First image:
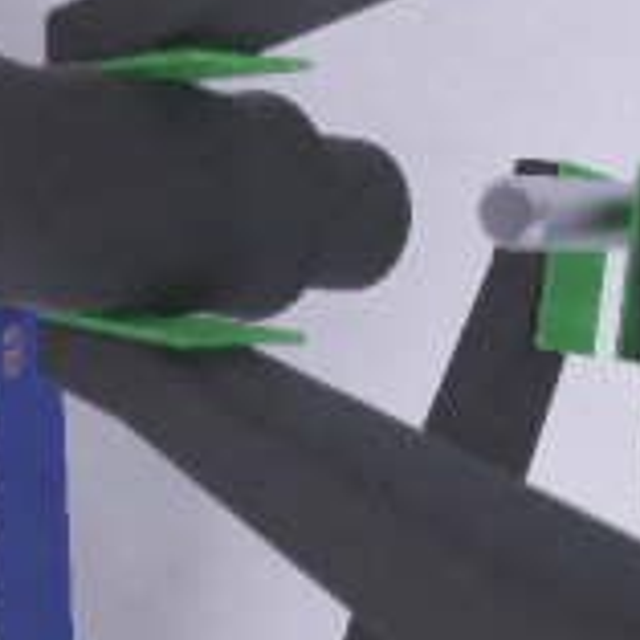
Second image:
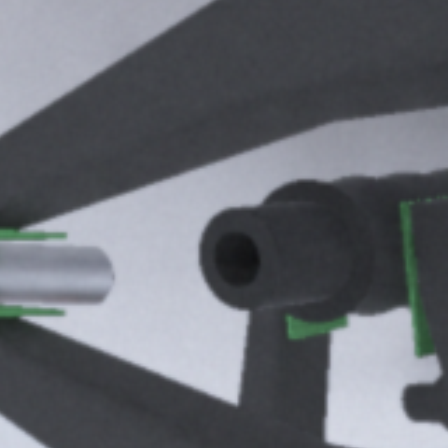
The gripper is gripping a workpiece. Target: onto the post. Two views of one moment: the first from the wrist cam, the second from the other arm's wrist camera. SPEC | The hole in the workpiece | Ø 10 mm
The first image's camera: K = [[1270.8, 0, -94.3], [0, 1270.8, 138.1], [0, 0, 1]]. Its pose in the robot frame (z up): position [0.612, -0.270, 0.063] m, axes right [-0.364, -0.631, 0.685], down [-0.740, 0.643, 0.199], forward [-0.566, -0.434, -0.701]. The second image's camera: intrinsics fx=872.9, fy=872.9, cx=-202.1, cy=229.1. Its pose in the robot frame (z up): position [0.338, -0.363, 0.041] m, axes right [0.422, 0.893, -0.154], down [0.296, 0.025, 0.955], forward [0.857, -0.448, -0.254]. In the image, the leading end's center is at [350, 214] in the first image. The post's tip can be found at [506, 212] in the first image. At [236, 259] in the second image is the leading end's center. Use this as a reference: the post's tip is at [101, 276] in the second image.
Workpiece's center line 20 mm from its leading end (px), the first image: [220, 202]
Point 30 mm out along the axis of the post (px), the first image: [360, 208]
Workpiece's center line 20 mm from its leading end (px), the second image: [322, 249]
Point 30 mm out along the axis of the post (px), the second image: [248, 281]
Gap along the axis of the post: 26.5 mm
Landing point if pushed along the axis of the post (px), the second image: [105, 253]
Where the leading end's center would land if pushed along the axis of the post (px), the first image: [478, 217]
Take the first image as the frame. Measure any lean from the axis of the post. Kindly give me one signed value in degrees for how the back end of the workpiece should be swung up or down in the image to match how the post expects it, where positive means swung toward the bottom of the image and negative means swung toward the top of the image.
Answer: +3°
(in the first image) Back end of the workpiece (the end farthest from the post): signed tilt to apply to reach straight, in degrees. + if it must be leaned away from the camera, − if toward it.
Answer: -7°
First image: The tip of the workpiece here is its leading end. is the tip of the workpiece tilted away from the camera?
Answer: no
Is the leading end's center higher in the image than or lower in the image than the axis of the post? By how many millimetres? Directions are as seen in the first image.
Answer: 0.8 mm lower
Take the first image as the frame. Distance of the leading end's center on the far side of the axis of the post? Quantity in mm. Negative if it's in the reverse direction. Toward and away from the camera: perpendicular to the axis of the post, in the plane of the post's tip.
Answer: +3.8
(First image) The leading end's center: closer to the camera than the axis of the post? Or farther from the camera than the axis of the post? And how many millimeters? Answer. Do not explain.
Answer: 3.8 mm farther
